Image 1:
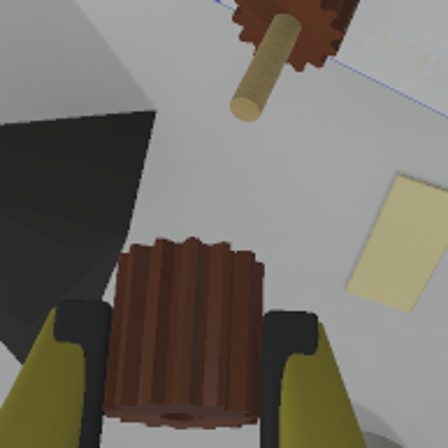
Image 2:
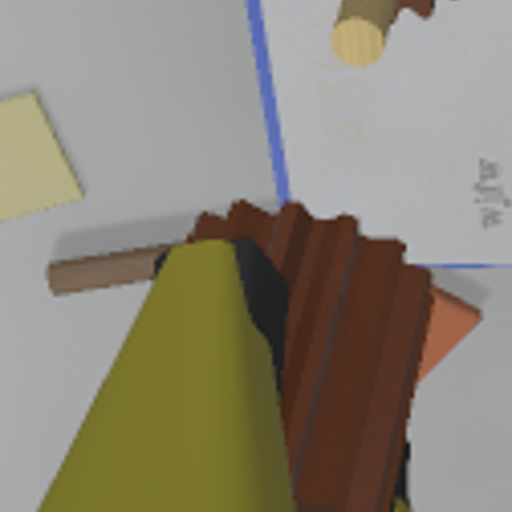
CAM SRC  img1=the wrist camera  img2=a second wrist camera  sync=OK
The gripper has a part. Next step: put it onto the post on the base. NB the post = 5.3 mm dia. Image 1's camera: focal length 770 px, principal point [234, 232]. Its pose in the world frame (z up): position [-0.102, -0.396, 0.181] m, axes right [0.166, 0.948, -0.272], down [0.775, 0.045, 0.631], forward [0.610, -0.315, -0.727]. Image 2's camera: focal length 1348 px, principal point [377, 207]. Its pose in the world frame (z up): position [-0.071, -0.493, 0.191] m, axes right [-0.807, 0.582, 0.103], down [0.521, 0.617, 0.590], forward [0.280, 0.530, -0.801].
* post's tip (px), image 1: [244, 110]
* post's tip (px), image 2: [357, 42]
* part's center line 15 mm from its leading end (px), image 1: [184, 371]
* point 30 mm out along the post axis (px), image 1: [172, 254]
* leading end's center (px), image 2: [311, 268]
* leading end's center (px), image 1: [191, 265]
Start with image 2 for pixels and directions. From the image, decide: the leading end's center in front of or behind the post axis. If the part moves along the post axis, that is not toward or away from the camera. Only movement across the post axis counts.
behind
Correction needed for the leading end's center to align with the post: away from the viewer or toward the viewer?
toward
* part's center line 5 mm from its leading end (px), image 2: [296, 323]
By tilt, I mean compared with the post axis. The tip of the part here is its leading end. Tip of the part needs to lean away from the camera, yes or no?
Yes
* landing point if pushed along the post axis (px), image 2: [365, 69]
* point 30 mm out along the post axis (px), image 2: [301, 235]
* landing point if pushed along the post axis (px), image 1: [262, 116]
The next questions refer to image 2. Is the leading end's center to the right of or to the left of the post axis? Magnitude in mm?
1.4 mm right
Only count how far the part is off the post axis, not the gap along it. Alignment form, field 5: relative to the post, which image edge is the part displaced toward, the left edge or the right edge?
Right edge
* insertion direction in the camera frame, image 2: [0.14, -0.60, 0.79]
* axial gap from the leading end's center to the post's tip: 30.4 mm
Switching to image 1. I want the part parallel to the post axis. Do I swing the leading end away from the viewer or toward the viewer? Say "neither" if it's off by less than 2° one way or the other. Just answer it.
away
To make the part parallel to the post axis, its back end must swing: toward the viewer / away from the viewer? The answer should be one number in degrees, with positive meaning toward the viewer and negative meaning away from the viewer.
7
